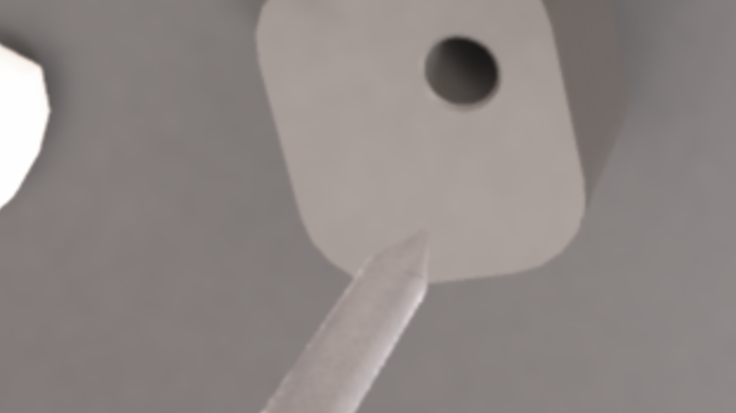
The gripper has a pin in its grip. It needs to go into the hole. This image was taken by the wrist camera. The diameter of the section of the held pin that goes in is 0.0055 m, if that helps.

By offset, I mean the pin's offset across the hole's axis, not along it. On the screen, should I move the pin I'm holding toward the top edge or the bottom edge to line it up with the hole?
top
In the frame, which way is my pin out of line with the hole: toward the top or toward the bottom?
bottom
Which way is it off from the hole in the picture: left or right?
Right
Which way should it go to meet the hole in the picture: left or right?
Left
